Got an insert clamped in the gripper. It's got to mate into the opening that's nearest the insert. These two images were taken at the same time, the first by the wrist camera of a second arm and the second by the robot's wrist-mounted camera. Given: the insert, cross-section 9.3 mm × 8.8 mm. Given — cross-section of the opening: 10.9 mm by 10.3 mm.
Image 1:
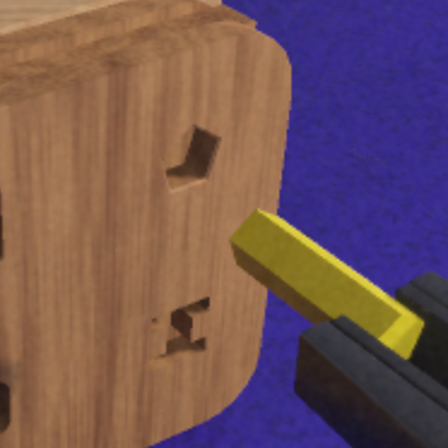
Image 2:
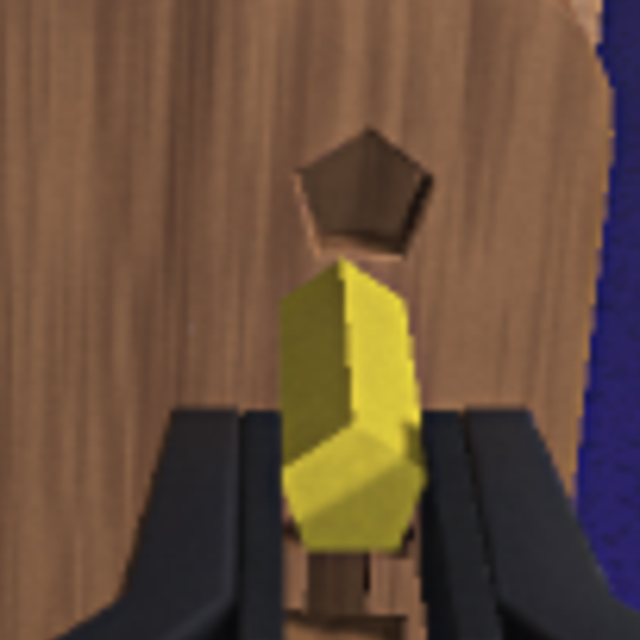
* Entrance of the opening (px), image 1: (190, 159)
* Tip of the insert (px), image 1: (253, 236)
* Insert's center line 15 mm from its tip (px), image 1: (321, 287)
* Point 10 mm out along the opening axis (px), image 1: (230, 187)
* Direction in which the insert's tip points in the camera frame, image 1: [-0.50, -0.56, 0.67]
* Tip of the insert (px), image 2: (341, 319)
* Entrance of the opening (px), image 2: (364, 200)
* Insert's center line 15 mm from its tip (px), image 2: (346, 400)
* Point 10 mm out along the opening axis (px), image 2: (369, 240)
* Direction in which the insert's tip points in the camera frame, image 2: [0.01, -0.42, 0.91]
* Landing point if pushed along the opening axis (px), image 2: (334, 238)
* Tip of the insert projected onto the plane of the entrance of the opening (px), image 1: (178, 182)
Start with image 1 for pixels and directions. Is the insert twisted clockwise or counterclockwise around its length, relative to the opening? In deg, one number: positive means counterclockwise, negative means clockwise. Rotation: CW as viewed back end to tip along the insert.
3
